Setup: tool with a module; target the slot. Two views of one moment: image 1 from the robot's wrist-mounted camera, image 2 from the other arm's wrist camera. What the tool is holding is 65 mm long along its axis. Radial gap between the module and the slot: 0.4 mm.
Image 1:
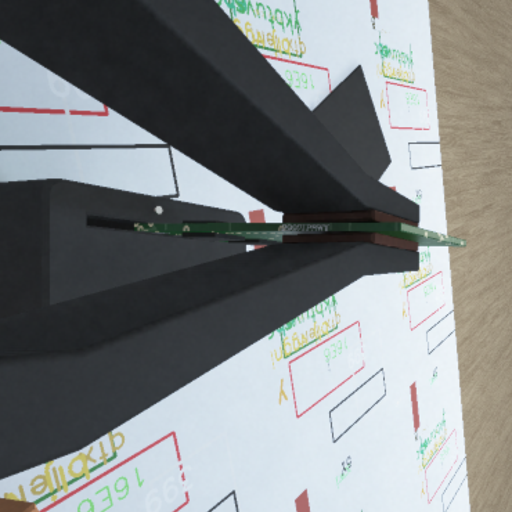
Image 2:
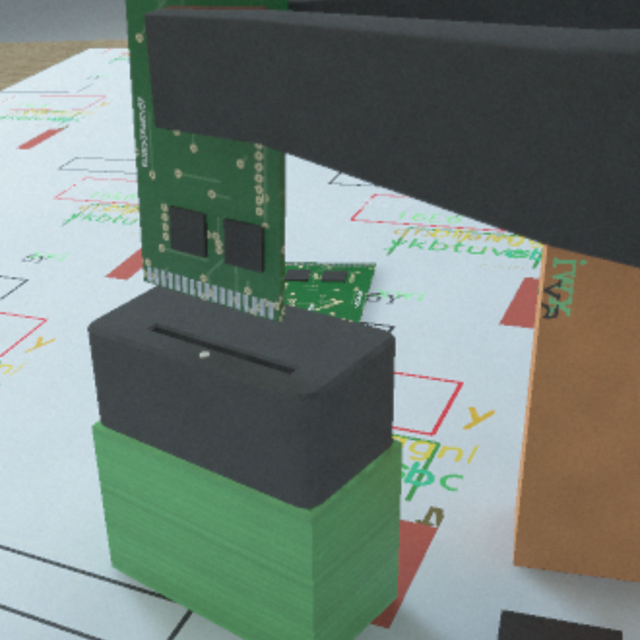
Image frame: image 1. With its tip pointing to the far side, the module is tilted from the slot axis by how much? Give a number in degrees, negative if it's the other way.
1.5
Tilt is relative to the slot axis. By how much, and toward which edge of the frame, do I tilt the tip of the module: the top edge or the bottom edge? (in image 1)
1.6° toward the bottom edge
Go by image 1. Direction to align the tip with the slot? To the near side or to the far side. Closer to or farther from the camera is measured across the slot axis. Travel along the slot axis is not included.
near side
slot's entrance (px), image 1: (157, 228)
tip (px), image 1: (197, 235)
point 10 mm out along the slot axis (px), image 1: (190, 227)
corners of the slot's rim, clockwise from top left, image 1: (88, 214), (212, 230), (212, 239), (88, 225)
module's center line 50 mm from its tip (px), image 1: (376, 236)
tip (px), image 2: (210, 300)
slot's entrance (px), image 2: (218, 346)
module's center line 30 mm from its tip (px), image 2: (205, 157)
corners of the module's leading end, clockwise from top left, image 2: (143, 281), (148, 279), (284, 320), (279, 323)
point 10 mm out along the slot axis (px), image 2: (215, 303)
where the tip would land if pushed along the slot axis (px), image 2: (213, 340)
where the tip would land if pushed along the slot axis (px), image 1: (167, 236)
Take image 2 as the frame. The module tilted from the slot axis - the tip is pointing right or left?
left
